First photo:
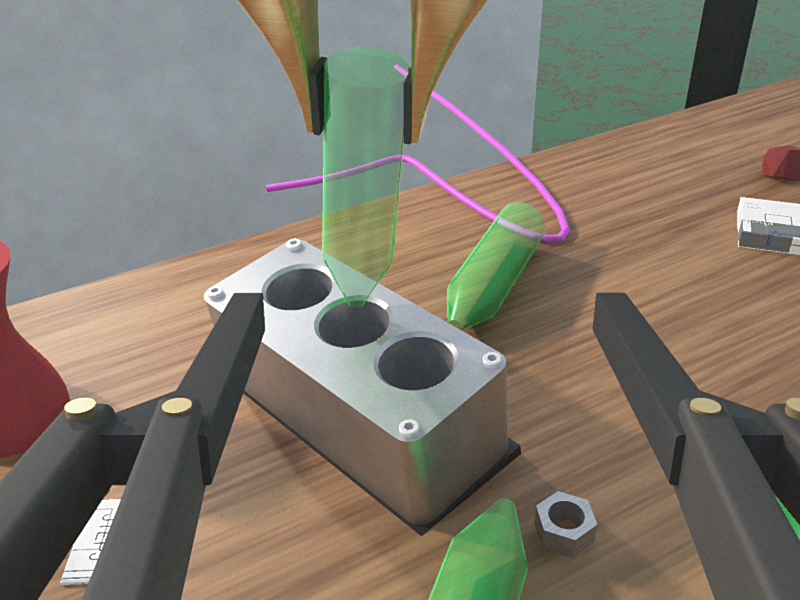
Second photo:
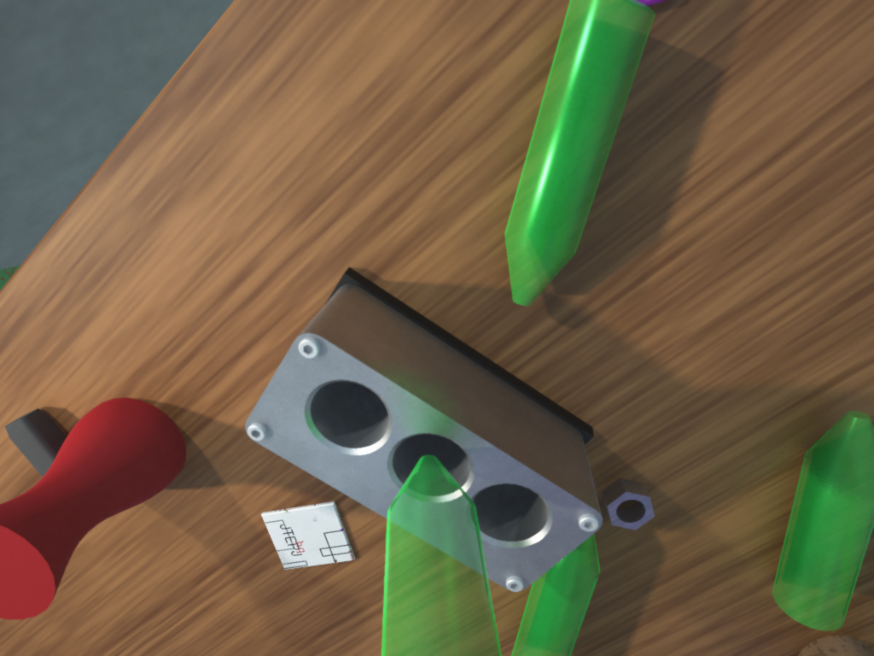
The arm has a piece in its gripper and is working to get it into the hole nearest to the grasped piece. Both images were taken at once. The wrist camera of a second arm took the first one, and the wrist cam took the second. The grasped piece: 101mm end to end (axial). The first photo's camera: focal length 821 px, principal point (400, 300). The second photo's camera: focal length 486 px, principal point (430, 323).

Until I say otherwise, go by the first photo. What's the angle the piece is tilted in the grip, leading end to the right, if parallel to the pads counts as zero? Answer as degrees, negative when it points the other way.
-5

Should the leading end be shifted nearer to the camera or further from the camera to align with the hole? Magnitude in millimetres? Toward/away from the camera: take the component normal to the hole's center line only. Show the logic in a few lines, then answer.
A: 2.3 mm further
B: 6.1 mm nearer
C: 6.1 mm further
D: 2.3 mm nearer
The first photo: leading end at (355, 301), hole at (353, 320)
The second photo: leading end at (428, 462), hole at (430, 469)
Let g be the gap along the axis, d the offset away from the first photo's camera, and s the offset to the right in the first photo
s ≈ 2.2 mm
In the first photo it looks 7.1 mm out along the axis: 0.76 g + 0.65 d = 7.1
In the second photo it looks -2.0 mm out along the axis: 0.67 g - 0.65 d - 0.37 s = -2.0
Solving: g = 4.1 mm, d = 6.1 mm
=> B

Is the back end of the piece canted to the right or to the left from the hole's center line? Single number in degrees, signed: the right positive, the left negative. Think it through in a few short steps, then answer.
Leading end at (355, 301)
50 mm back along its center line: (360, 199)
If it were straight, that would be at (337, 195)
The difference has a component of 22.6 px to the right
At about 2.8 px/mm, that's 22.6 / 2.8 = 8.1 mm
Its back end leans asin(8.1 / 50) = 9° that way, so its leading end points to the left
=> 9

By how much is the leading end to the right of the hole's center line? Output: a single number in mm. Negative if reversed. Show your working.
Leading end at (355, 301), hole at (353, 320)
Gap along the axis ≈ 4.2 mm
Pushed straight in, it lands at (357, 309)
Its miss has a component of 5.6 px to the right
Scale that way ≈ 2.52 px/mm
Offset = 5.6 / 2.52 = 2.2 mm
=> 2.2

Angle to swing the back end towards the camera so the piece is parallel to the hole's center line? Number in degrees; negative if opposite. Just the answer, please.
-4

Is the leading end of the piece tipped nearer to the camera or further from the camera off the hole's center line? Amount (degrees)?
further, 4°

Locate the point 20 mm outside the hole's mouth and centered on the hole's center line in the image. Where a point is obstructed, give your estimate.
(346, 281)

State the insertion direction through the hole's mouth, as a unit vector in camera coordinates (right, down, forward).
[0.10, 0.77, 0.64]

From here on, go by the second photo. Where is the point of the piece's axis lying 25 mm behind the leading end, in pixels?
(432, 519)

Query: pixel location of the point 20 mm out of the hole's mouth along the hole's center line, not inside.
(422, 511)

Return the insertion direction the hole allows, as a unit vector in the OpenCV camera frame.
[0.13, -0.41, 0.90]

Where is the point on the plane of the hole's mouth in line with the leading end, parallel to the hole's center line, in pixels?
(430, 454)

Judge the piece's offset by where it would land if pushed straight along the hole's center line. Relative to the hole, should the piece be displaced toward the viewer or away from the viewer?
Away from the viewer

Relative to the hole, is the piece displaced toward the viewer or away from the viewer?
Toward the viewer
